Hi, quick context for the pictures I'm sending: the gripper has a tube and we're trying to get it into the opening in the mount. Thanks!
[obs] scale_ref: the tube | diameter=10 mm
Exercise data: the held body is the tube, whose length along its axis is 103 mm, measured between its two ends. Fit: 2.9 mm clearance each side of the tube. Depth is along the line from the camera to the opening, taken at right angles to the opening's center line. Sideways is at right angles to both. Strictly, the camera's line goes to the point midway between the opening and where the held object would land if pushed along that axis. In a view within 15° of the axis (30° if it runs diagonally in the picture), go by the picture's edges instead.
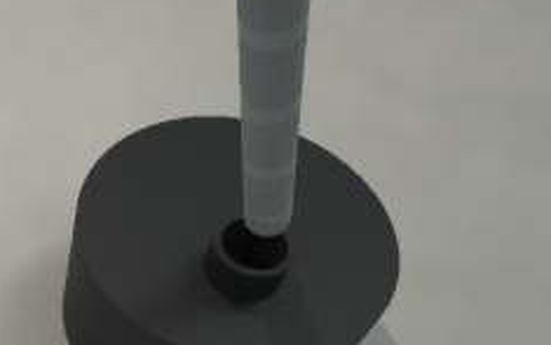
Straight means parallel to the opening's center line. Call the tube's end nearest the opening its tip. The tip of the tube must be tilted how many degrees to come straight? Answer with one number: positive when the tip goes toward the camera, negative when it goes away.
+19°
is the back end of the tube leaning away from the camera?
no
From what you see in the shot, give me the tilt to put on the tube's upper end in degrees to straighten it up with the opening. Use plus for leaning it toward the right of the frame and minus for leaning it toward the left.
10°
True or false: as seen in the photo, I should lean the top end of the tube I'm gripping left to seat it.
False
